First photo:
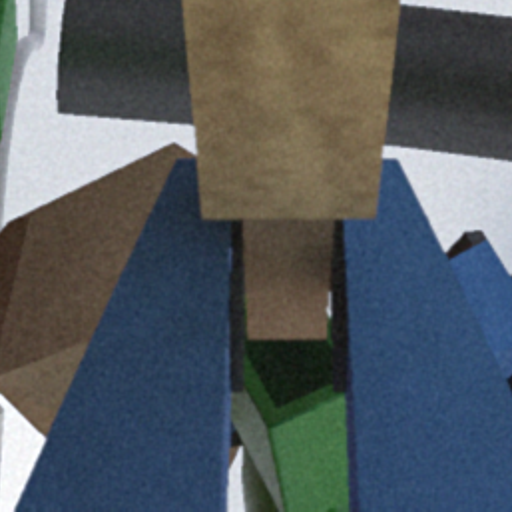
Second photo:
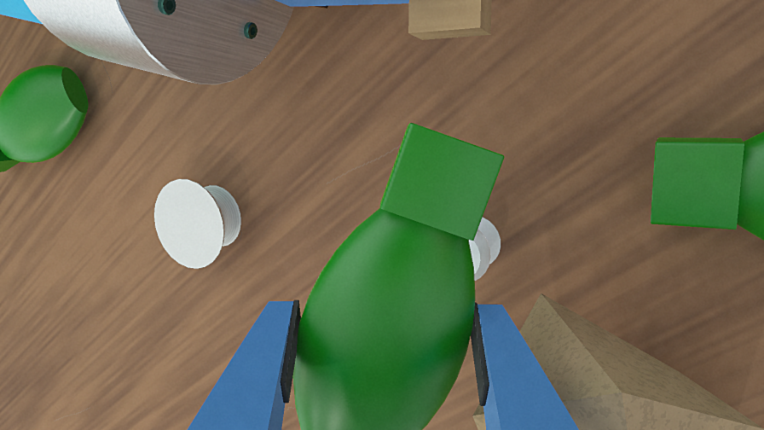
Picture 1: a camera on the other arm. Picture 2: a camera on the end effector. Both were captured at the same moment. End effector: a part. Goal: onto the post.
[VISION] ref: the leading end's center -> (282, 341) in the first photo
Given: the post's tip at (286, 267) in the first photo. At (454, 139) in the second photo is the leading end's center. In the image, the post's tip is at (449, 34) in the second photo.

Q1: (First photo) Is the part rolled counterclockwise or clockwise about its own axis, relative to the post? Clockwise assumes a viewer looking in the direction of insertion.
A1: Clockwise
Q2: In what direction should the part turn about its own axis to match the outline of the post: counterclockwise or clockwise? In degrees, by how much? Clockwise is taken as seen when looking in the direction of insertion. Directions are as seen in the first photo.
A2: 25.4° counterclockwise
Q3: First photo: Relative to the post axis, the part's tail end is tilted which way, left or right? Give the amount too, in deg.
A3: 7.6° right
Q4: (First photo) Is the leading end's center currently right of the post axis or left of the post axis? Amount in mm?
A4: 0.4 mm left
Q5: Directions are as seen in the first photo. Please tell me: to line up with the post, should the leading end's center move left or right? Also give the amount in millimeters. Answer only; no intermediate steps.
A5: 0.4 mm right
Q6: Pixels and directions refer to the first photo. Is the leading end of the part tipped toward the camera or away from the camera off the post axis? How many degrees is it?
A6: 17.0° away
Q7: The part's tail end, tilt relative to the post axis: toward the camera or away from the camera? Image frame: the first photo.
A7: Toward
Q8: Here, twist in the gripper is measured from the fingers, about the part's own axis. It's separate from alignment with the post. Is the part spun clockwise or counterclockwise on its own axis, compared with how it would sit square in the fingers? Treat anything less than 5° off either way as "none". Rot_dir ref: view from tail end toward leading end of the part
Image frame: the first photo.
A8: none
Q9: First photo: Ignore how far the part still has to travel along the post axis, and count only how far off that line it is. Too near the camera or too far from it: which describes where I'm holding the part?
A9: Too far from it.
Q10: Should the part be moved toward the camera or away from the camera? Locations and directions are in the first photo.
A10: toward the camera
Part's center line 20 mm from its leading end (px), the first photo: (301, 438)
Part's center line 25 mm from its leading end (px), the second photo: (418, 239)
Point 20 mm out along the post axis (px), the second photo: (447, 121)
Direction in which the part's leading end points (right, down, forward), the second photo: [0.33, -0.94, -0.10]
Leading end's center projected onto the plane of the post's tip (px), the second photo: (457, 33)
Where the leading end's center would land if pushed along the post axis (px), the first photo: (283, 254)
